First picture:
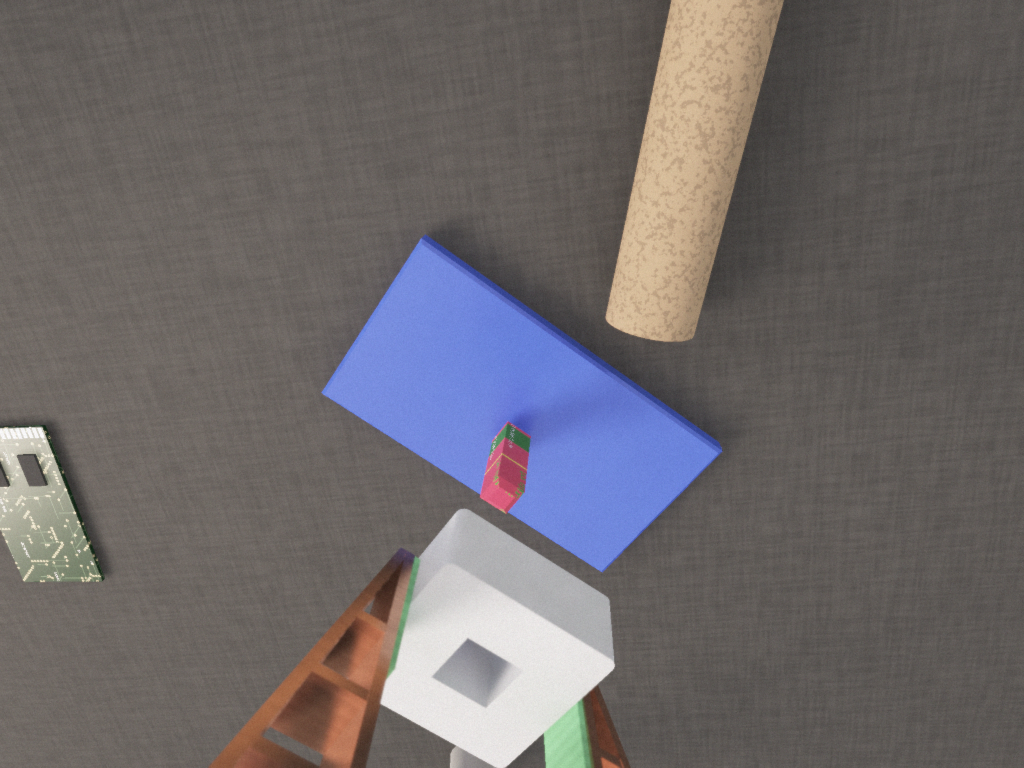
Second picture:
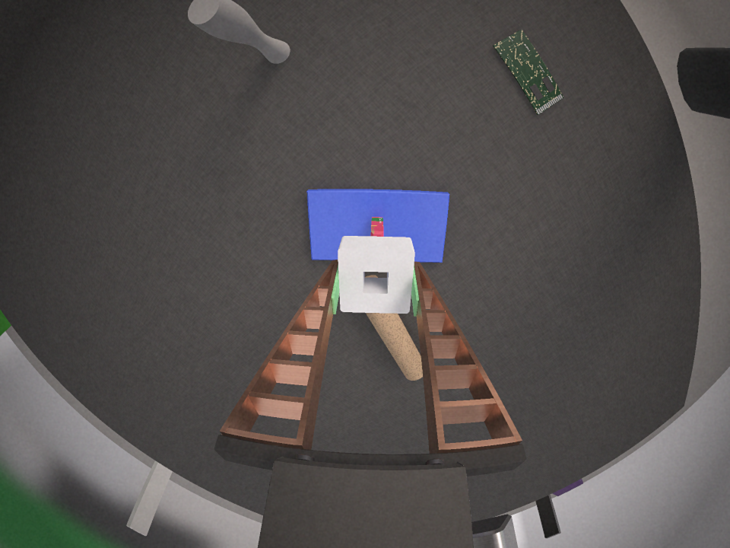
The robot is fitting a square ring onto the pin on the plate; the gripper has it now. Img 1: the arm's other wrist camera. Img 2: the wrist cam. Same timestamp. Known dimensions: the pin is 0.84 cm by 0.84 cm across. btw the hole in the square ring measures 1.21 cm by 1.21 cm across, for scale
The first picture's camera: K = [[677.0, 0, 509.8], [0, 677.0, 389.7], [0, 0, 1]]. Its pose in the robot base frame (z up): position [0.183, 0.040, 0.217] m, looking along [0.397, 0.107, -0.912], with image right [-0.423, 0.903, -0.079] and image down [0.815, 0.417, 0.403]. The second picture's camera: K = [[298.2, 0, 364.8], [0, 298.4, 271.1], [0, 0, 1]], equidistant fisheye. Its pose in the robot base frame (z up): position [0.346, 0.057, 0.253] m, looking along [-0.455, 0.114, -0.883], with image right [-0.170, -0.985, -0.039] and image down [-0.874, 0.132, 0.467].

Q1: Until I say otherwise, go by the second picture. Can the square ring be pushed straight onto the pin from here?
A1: Yes. It's lined up and straight, so guide it straight on.
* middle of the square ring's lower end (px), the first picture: (487, 609)
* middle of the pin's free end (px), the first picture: (501, 498)
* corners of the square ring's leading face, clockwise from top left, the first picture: (462, 504), (613, 599), (508, 700), (367, 619)
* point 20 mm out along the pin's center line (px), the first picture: (493, 546)
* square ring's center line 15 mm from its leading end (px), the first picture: (478, 668)
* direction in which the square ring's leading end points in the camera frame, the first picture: [0.08, -0.41, 0.91]
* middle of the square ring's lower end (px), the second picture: (376, 267)
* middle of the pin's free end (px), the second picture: (377, 238)
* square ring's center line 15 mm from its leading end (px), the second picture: (375, 281)
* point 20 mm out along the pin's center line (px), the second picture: (377, 250)
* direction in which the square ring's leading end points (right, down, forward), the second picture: [0.04, -0.46, 0.89]
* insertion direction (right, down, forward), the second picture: [0.04, -0.47, 0.88]
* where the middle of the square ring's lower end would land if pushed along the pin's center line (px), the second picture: (376, 239)
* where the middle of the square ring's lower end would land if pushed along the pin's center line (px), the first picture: (504, 497)
